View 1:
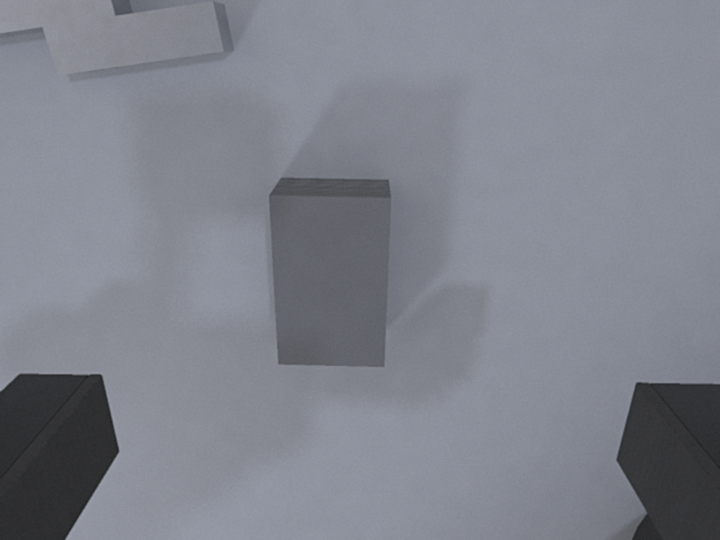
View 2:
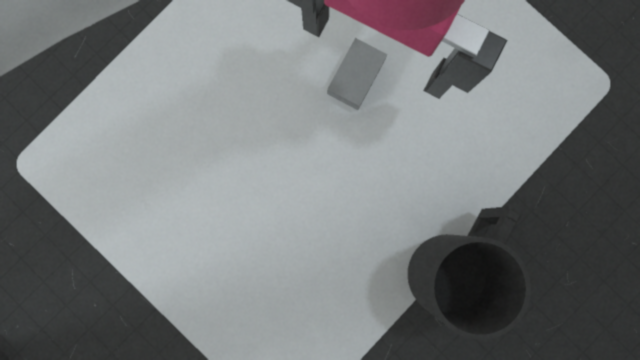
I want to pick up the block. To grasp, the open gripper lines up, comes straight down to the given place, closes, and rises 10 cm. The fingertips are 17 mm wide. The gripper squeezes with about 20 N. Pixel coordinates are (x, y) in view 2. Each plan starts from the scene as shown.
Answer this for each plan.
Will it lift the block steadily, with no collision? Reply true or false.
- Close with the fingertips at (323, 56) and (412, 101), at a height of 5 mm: true
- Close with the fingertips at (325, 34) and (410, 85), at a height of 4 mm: true
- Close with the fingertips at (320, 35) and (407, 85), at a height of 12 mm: true
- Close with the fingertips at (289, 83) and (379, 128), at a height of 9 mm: false
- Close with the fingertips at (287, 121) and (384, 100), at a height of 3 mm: false
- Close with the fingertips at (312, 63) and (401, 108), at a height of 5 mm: true
